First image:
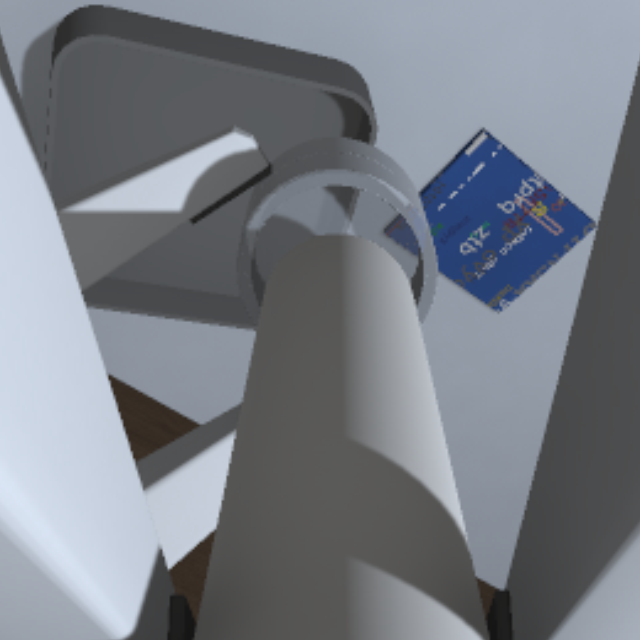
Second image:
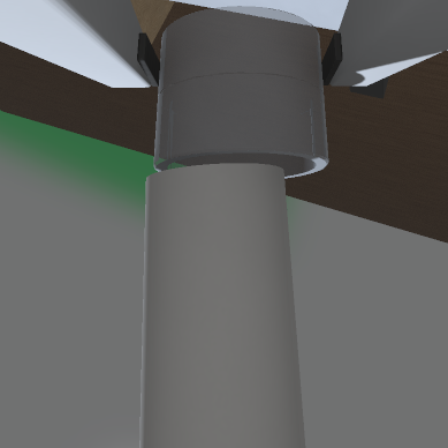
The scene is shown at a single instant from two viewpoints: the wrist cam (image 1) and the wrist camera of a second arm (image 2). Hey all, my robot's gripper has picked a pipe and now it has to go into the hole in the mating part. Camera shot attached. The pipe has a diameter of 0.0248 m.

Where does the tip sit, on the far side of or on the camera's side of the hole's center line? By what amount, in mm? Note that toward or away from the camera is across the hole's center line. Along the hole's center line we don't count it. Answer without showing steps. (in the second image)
camera's side, 2.7 mm

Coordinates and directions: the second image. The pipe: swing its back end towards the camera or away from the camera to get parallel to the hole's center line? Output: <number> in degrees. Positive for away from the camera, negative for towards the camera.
-1

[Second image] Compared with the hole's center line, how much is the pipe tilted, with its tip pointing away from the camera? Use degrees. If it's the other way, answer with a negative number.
-1

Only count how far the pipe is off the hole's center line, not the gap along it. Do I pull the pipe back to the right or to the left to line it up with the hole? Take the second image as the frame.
right

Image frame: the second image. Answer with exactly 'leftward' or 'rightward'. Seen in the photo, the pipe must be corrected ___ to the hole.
rightward

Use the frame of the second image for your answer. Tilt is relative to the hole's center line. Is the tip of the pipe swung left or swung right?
It's swung left.

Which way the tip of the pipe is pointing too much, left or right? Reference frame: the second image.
It points too much to the left.
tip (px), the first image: [339, 310]
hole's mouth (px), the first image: [338, 274]
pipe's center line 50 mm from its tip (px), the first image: [340, 423]
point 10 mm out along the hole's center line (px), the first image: [338, 293]
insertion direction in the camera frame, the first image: [-0.09, -0.54, 0.84]
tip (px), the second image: [216, 175]
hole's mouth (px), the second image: [242, 168]
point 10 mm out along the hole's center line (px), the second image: [242, 224]
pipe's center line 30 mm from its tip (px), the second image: [221, 368]
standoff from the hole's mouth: 1.7 mm
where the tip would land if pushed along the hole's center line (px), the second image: [216, 166]
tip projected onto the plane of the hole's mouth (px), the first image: [339, 307]
